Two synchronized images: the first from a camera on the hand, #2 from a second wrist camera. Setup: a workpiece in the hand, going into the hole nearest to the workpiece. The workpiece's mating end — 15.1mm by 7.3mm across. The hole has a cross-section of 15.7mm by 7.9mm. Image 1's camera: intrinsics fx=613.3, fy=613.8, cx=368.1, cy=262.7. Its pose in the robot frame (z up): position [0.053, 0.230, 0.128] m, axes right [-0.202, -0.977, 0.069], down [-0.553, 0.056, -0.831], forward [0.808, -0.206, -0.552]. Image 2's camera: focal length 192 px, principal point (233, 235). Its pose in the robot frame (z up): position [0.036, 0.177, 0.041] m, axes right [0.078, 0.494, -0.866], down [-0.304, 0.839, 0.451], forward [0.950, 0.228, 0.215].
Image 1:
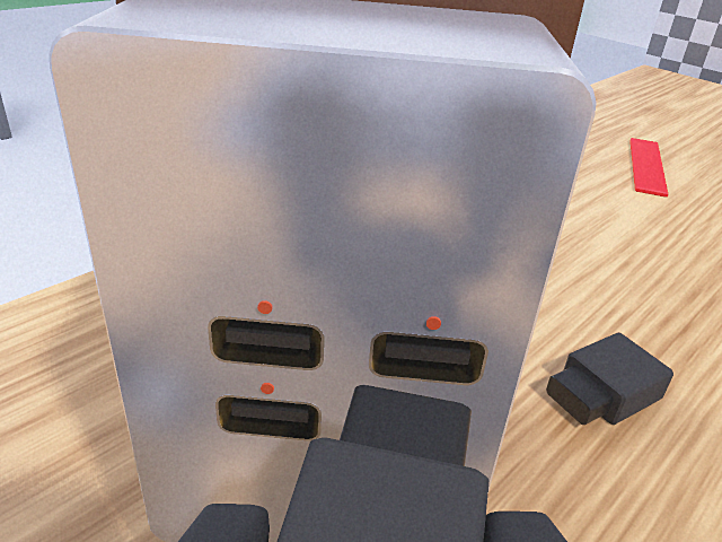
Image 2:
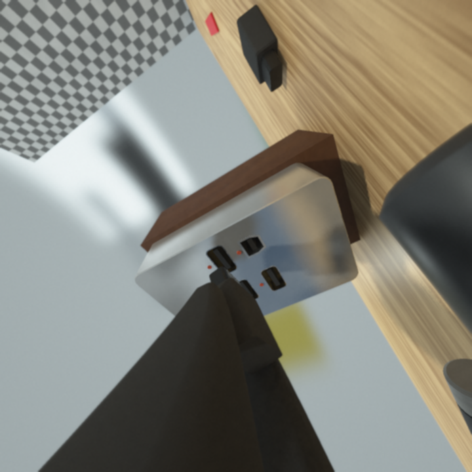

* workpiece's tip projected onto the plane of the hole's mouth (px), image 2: (224, 264)
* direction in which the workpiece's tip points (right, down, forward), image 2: [-0.30, -0.52, 0.80]
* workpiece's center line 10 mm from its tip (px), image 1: (396, 480)
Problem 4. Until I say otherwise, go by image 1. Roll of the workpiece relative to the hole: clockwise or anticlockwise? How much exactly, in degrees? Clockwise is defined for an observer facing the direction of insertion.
anticlockwise, 3 deg
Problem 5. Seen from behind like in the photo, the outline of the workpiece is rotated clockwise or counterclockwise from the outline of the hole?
counterclockwise
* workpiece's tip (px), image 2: (225, 279)
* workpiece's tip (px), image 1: (411, 408)
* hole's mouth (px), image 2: (222, 260)
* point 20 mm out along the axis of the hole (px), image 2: (222, 295)
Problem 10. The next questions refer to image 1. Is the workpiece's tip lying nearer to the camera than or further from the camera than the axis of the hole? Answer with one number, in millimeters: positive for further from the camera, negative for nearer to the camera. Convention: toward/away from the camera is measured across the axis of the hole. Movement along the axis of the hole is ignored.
-0.3
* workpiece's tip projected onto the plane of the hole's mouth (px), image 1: (411, 357)
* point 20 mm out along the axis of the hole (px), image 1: (430, 476)
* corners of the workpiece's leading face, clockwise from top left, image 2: (207, 275), (222, 264), (241, 283), (227, 292)
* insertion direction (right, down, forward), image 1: [0.06, -0.55, 0.83]
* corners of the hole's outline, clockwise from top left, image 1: (374, 332), (487, 343), (477, 384), (370, 374)
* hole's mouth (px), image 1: (427, 359)
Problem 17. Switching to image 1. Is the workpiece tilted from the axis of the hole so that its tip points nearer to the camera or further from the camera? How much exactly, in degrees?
nearer, 10 deg
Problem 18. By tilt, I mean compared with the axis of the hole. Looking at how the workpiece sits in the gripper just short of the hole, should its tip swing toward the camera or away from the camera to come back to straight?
Its tip should swing 10° away from the camera.
